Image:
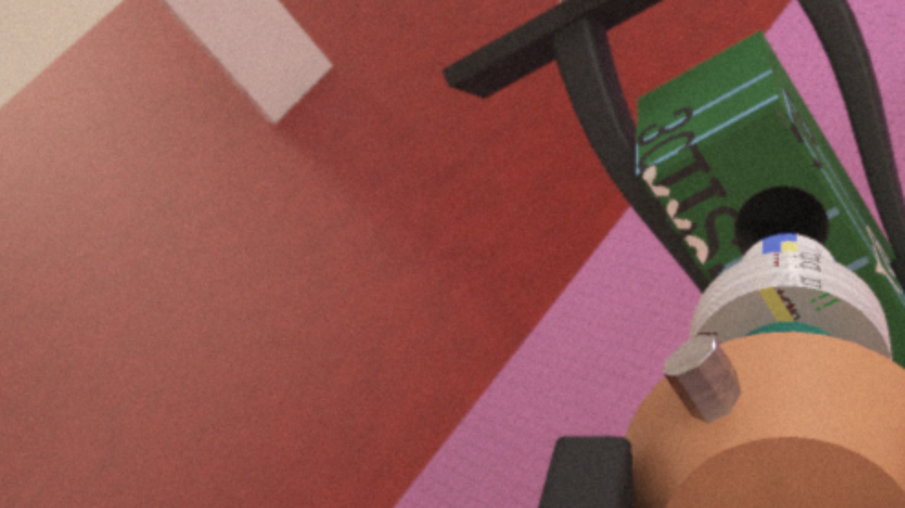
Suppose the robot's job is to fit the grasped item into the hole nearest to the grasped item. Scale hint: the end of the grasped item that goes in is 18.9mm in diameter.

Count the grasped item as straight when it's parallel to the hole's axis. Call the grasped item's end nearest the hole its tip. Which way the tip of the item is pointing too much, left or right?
It points too much to the right.
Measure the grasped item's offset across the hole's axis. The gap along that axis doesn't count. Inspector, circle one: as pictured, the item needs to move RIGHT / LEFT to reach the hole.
Right
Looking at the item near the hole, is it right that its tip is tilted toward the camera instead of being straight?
No
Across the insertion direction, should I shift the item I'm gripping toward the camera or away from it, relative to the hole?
I should shift it away from the camera.
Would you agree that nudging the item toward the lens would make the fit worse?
Yes
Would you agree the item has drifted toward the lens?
Yes
